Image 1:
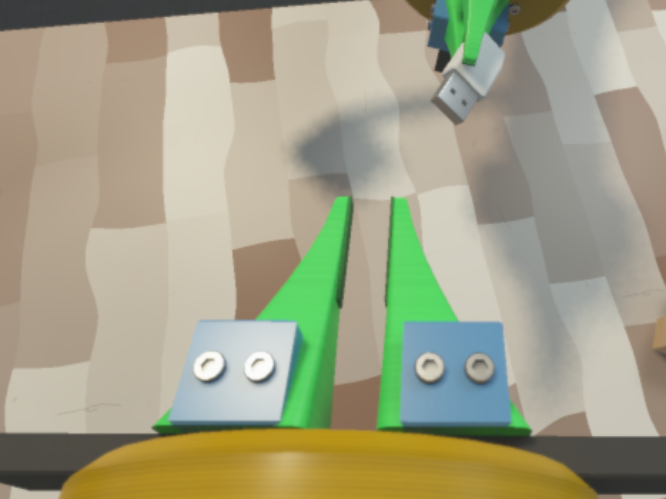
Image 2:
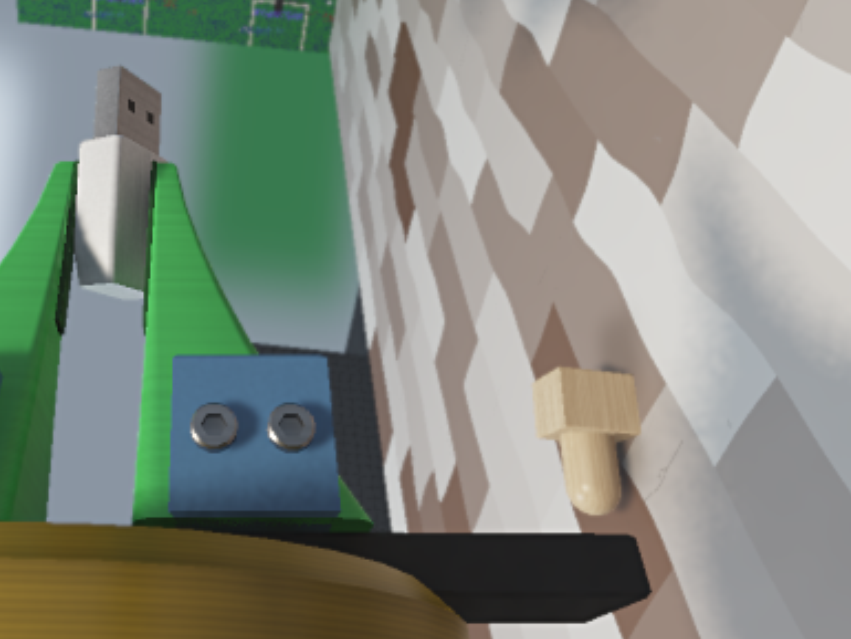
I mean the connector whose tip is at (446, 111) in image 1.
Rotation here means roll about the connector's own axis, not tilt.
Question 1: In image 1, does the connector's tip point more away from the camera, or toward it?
Toward

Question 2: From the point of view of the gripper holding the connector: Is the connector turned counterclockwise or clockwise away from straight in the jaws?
Counterclockwise

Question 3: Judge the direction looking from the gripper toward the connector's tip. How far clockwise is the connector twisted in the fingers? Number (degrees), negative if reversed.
-29.1

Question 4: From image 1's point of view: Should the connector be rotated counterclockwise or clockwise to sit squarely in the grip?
Counterclockwise
